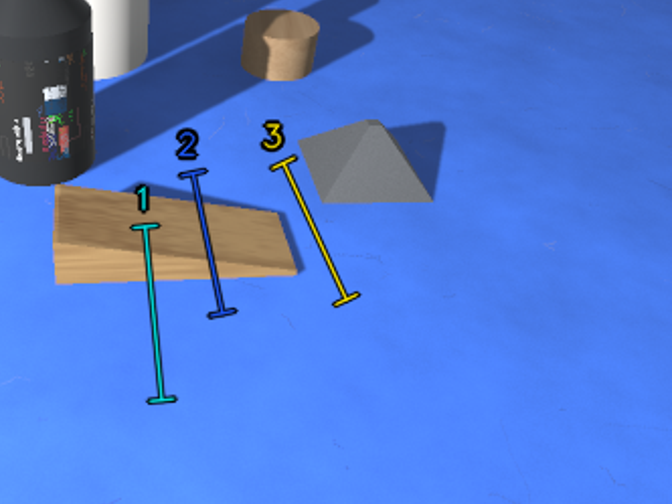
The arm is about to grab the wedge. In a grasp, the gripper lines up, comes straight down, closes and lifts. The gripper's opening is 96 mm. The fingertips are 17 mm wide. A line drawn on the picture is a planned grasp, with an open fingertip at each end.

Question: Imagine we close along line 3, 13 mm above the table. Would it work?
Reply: No.
